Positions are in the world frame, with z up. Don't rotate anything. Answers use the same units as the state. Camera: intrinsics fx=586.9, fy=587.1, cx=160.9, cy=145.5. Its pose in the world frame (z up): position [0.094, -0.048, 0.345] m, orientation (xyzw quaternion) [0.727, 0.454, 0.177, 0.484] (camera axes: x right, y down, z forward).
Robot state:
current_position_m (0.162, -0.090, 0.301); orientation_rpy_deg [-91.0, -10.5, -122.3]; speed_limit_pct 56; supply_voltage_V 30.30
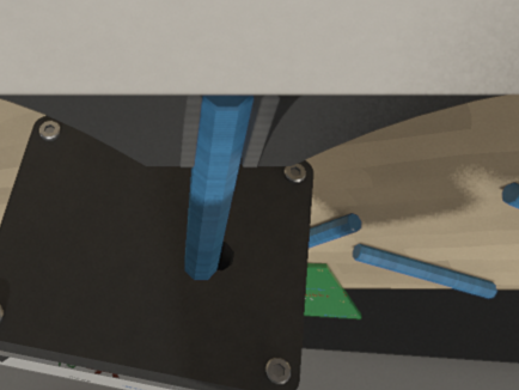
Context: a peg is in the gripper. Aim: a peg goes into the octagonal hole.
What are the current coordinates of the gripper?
(0.162, -0.090, 0.301)
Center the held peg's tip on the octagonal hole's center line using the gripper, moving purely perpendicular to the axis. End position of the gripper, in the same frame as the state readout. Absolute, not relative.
(0.165, -0.086, 0.293)
